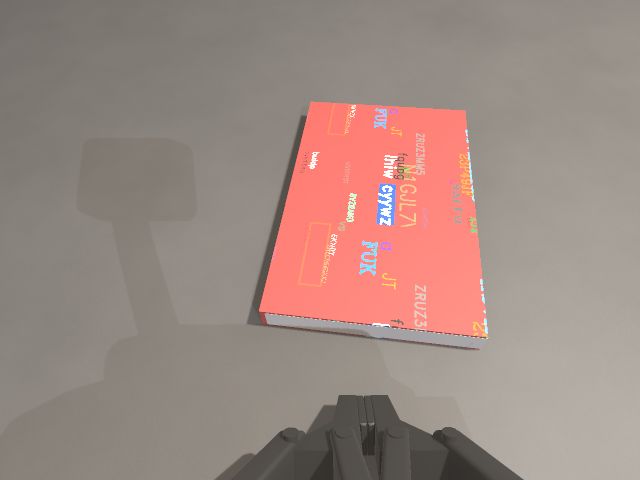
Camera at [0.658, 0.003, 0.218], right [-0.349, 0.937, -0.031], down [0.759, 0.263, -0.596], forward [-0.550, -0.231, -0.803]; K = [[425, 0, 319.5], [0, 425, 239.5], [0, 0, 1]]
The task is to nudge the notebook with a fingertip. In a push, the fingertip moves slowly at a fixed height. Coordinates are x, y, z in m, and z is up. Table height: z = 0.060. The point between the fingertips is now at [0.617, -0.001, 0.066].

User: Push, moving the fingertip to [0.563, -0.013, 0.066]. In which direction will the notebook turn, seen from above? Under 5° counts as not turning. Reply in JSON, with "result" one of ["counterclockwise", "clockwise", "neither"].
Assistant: {"result": "neither"}

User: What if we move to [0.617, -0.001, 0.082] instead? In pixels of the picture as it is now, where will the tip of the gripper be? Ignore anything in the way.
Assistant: [365, 396]

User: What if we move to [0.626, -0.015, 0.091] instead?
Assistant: [312, 398]

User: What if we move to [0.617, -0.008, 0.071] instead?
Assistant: [343, 398]

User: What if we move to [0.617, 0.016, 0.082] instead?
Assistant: [420, 415]

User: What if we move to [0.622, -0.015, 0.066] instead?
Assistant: [319, 410]
